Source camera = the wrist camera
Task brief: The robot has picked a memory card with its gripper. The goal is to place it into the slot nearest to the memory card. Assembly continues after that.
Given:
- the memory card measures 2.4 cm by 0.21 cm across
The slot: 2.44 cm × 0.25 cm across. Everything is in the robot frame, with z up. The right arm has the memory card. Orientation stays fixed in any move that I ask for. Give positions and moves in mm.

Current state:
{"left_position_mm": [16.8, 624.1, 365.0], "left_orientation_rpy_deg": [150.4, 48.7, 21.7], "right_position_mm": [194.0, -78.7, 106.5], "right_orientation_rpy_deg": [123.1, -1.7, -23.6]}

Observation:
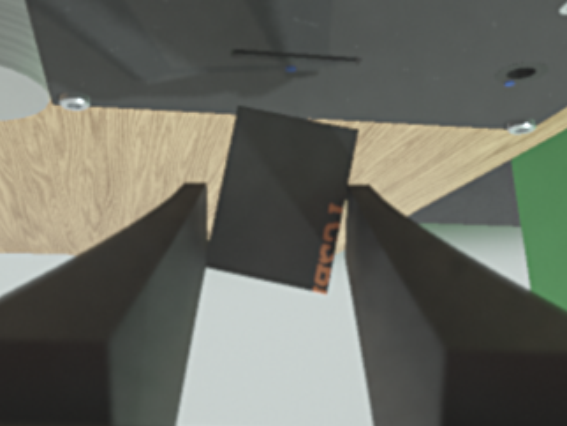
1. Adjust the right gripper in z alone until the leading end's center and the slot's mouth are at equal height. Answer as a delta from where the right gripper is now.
[0.0, 0.0, -10.1]
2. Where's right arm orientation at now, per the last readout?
[123.1, -1.7, -23.6]
